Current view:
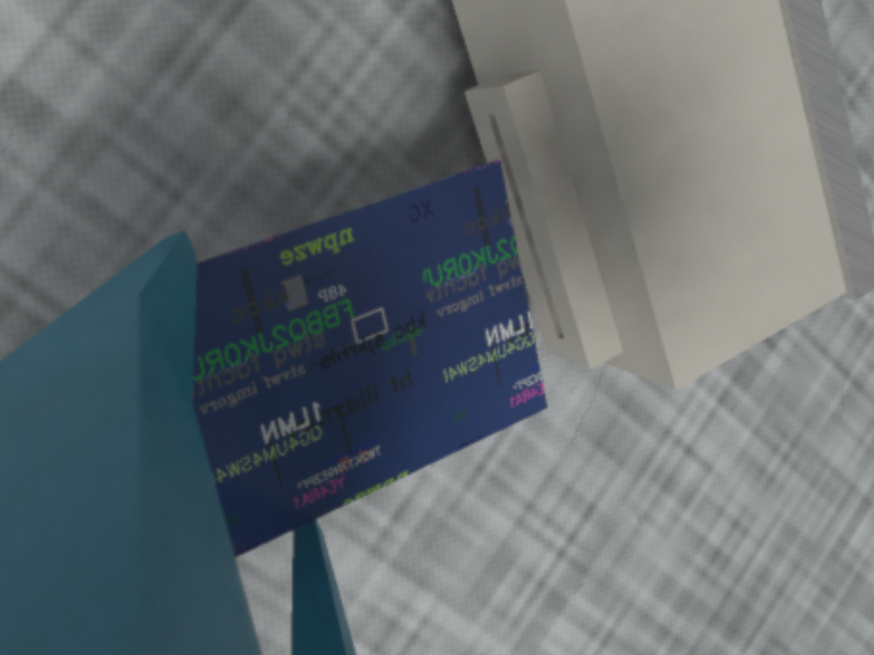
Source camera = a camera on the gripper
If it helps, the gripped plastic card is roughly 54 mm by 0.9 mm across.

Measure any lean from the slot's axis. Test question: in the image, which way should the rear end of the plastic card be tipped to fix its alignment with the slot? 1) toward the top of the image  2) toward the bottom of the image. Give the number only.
2

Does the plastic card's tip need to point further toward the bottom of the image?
No

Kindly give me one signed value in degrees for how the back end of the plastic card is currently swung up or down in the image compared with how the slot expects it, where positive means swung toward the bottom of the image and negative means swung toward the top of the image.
-4°

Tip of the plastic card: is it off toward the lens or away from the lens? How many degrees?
Away from the lens, 6°

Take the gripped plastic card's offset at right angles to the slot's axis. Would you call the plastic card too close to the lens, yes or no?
Yes

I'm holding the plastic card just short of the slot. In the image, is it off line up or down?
down

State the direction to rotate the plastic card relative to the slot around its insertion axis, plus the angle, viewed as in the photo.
counterclockwise, 2°

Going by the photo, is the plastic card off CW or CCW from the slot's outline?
It's off 2° CW.
